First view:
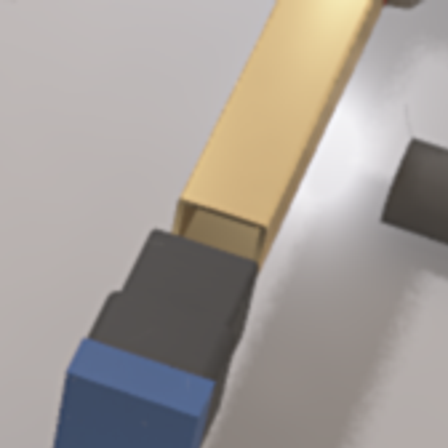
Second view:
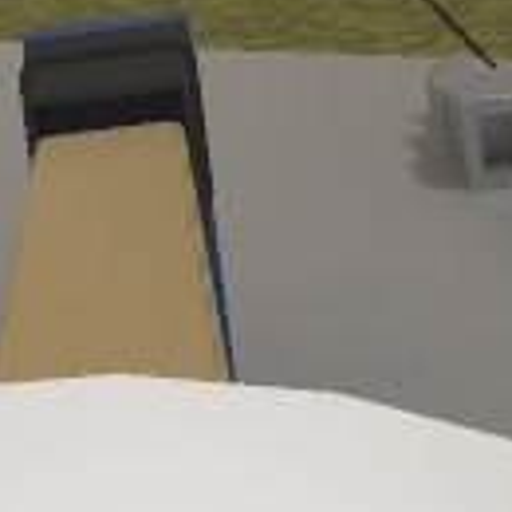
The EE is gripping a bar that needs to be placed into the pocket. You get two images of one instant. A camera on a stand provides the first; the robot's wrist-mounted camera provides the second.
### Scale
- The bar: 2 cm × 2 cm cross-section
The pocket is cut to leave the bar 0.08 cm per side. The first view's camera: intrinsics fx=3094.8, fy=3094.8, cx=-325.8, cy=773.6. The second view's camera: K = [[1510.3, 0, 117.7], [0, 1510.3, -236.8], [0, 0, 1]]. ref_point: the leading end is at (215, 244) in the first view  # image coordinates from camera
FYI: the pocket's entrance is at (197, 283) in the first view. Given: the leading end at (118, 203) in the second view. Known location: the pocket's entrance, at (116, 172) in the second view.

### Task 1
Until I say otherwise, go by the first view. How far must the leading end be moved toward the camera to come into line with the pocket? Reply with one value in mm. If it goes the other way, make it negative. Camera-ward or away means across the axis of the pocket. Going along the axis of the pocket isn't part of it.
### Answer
1
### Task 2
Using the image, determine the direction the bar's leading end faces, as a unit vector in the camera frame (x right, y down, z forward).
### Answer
[-0.41, 0.76, -0.50]
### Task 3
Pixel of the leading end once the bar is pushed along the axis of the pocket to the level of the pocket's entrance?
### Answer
(195, 285)
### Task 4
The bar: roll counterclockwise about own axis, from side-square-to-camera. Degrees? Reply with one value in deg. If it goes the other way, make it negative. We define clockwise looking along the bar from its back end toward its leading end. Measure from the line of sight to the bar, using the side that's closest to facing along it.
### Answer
-9
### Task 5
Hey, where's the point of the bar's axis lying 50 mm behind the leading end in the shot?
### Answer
(289, 91)
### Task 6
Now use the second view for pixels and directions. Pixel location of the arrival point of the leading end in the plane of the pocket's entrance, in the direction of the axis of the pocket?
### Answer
(118, 176)
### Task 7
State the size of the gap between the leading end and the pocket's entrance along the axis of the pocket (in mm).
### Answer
13 mm
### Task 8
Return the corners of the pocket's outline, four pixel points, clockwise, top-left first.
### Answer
(31, 107), (181, 87), (200, 237), (51, 256)
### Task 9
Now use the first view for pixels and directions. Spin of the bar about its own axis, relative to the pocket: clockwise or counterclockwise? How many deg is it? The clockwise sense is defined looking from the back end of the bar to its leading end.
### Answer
0 deg
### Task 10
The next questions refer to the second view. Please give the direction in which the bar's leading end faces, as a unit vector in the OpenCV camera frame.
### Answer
[0.00, 0.00, 1.00]
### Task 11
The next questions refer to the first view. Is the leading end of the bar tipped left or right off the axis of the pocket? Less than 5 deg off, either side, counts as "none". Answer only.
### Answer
none
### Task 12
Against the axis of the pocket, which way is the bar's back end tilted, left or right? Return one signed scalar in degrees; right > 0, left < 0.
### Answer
0
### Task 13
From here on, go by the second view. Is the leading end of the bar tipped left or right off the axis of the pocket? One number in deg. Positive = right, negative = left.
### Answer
0
